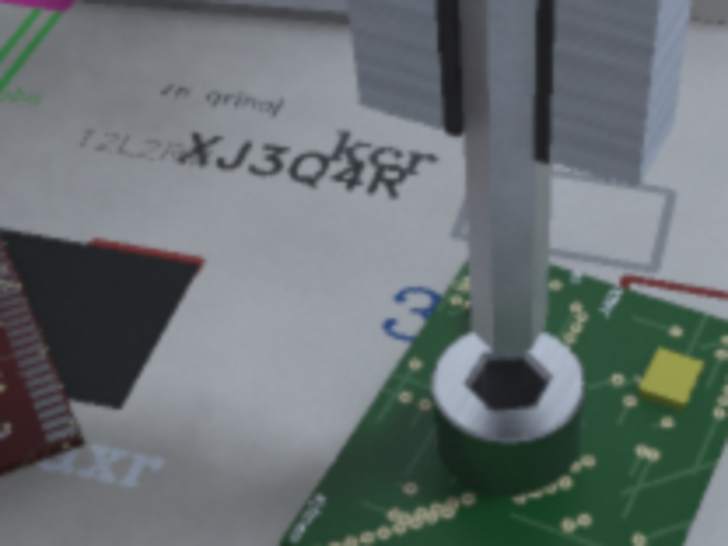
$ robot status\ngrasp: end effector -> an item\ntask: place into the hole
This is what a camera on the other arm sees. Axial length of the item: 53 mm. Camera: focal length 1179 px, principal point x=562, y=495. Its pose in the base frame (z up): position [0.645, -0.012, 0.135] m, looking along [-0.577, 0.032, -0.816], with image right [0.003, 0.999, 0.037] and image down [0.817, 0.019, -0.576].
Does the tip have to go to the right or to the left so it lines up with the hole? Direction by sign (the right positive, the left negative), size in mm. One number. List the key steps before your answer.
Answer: Tip at x=508, y=329, hole at x=508, y=379
Gap along the axis ≈ 8.8 mm
Pushed straight in, it lands at x=509, y=379
Its miss has a component of 0.3 px to the right
Scale that way ≈ 8.19 px/mm
Offset = 0.3 / 8.19 = 0.0 mm
Final answer: 0.0

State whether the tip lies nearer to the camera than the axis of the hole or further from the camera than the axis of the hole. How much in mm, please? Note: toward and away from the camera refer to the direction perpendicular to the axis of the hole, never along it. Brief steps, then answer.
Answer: Tip at x=508, y=329, hole at x=508, y=379
Gap along the axis ≈ 8.8 mm
Pushed straight in, it lands at x=509, y=379
Its miss has a component of 0.2 px nearer to the camera
Scale that way ≈ 6.23 px/mm
Offset = 0.2 / 6.23 = 0.0 mm
Final answer: 0.0 mm

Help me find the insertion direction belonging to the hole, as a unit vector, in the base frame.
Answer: [0.00, 0.00, -1.00]

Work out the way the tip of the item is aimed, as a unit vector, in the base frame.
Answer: [0.00, 0.00, -1.00]

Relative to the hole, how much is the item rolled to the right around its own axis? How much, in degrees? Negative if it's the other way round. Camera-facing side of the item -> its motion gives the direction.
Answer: 0
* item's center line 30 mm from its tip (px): x=508, y=112
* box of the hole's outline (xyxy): [472, 353, 544, 406]
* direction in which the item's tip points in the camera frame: [-0.04, 0.58, 0.82]
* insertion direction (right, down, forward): [-0.04, 0.58, 0.82]
